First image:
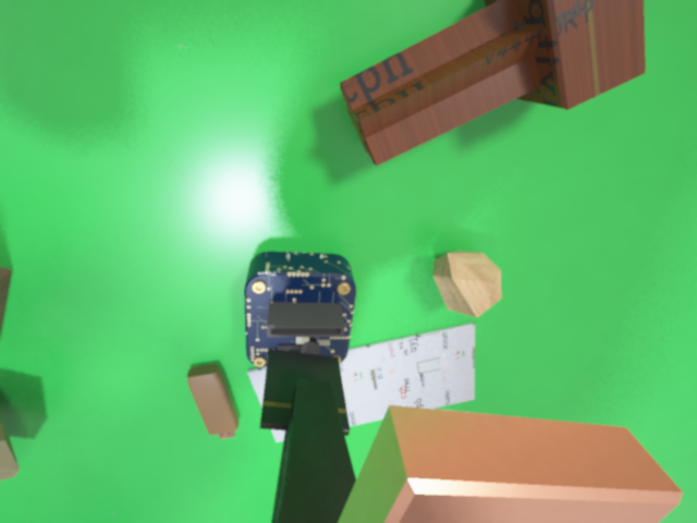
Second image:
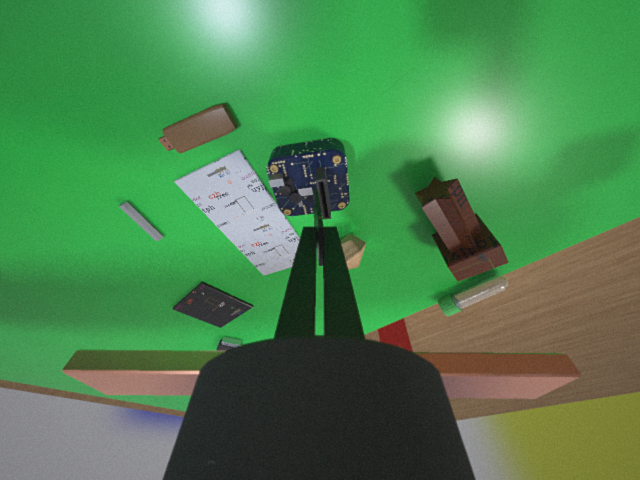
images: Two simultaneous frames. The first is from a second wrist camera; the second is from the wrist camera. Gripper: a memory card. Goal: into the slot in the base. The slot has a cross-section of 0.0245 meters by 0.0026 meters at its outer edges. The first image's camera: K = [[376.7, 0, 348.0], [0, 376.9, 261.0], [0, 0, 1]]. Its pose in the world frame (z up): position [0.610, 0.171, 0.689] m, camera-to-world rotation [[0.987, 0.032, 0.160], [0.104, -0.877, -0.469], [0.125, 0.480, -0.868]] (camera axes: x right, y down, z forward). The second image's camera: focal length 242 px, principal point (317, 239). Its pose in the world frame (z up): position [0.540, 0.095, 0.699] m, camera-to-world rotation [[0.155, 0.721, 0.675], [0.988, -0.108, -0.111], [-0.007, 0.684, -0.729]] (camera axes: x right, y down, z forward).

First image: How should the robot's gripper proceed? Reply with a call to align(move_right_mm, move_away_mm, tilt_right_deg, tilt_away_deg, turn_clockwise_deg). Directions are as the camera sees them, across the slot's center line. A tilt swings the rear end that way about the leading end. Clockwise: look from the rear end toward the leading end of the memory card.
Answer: align(1.2, -4.6, 0, 6, -9)
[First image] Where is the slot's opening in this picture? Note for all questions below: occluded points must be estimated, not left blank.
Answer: (306, 331)
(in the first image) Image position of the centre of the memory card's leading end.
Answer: (303, 355)
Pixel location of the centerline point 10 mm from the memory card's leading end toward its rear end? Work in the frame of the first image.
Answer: (304, 374)
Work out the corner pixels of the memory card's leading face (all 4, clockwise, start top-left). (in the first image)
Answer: (268, 348), (338, 356), (337, 361), (267, 353)
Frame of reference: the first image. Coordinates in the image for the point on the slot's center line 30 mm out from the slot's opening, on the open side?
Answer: (309, 399)
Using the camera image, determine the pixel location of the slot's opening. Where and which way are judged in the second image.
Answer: (324, 200)
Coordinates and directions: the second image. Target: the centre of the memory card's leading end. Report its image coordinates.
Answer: (315, 207)
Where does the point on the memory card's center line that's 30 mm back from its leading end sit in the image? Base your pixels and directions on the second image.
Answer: (320, 245)
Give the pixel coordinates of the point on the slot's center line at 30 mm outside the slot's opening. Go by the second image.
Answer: (324, 236)
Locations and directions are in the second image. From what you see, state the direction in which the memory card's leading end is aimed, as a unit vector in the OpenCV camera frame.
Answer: [-0.09, -0.66, 0.74]
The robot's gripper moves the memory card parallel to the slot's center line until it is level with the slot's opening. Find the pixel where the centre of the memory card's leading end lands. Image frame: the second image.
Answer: (315, 200)
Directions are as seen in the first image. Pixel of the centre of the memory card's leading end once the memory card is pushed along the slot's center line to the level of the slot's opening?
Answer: (303, 341)
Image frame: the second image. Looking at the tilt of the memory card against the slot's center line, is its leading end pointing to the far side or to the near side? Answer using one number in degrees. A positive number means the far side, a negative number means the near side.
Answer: +1
